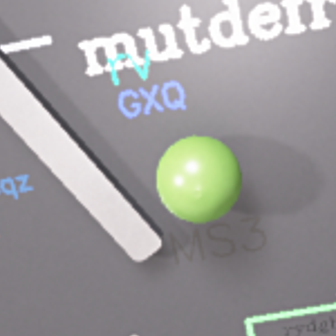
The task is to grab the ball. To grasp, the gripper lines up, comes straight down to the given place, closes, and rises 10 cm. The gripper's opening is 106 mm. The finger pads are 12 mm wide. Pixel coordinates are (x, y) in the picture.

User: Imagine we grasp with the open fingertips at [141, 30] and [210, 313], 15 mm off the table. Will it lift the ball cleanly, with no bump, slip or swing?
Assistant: Yes
